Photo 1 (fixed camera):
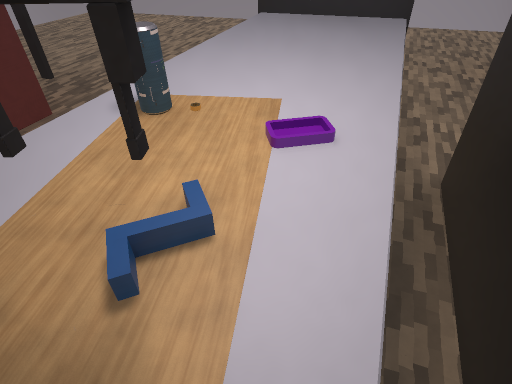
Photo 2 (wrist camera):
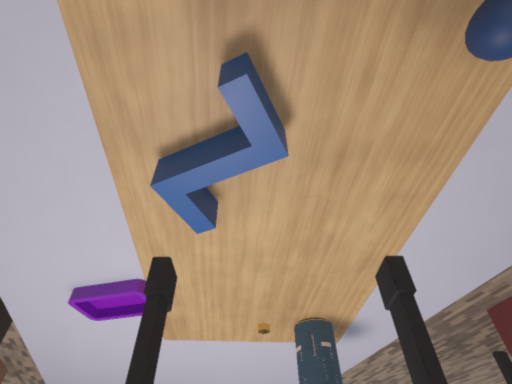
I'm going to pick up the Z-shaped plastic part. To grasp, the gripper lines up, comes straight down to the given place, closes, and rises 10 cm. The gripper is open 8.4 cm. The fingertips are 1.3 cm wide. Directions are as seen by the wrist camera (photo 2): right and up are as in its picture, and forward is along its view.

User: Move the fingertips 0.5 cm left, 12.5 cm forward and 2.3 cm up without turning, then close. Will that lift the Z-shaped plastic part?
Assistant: No

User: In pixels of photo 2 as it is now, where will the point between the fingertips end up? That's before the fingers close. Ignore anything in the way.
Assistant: (260, 201)

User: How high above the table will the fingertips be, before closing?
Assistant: 1.1 cm

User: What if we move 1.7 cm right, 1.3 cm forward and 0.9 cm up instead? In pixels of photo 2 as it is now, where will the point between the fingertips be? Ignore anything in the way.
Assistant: (312, 240)

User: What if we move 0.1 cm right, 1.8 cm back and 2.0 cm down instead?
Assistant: (284, 335)
